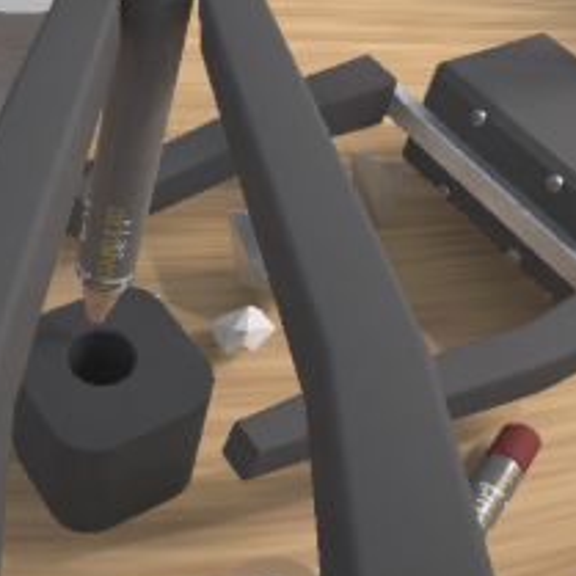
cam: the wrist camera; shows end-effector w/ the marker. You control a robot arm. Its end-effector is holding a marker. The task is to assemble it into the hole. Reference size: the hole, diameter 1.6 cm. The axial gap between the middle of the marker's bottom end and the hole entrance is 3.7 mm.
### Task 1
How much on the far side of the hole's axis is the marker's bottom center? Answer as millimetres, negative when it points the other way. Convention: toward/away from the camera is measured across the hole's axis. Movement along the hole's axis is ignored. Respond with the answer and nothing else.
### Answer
5.0
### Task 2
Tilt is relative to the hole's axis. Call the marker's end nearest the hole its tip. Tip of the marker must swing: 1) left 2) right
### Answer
2
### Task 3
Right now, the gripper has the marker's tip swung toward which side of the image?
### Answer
Left
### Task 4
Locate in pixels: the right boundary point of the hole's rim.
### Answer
[134, 358]
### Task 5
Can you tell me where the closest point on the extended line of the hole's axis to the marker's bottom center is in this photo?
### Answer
[101, 347]
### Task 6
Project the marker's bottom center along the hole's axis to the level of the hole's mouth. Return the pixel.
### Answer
[92, 339]
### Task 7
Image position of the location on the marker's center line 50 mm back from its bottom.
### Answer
[124, 168]
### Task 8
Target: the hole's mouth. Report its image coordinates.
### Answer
[100, 356]
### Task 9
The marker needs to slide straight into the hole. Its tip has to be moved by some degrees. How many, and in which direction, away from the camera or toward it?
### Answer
8 degrees, away from the camera.
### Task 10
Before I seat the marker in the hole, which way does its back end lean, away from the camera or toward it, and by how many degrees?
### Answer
Away from the camera, by 8 degrees.
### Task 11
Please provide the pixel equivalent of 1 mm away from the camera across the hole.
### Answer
3.4
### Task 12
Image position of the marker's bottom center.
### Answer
[93, 330]
